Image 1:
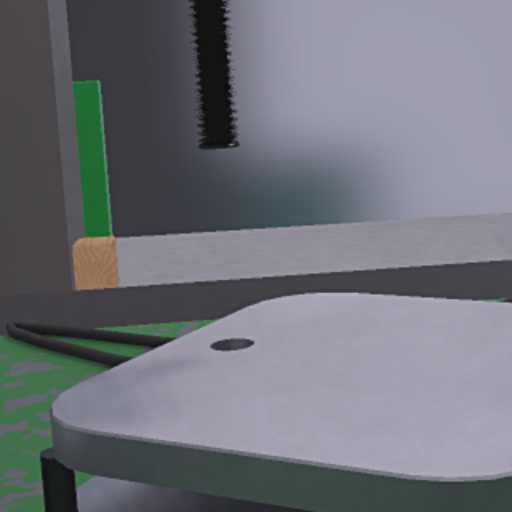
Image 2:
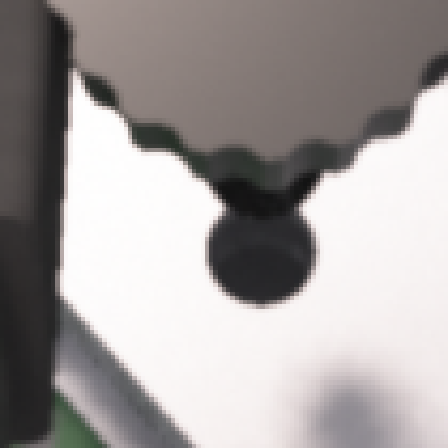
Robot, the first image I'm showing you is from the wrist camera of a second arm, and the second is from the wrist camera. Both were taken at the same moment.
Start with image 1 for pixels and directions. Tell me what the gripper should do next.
It's lined up and straight, so slide it straight in.
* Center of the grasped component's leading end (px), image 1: x=219, y=147
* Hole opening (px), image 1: x=232, y=344
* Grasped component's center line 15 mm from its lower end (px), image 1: x=213, y=64
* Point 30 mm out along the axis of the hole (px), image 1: x=221, y=186
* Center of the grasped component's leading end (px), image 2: x=262, y=158
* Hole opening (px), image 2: x=261, y=251
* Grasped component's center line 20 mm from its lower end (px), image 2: x=261, y=93
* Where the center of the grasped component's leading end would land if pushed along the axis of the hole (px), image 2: x=261, y=251
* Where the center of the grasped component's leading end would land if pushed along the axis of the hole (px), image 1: x=232, y=344
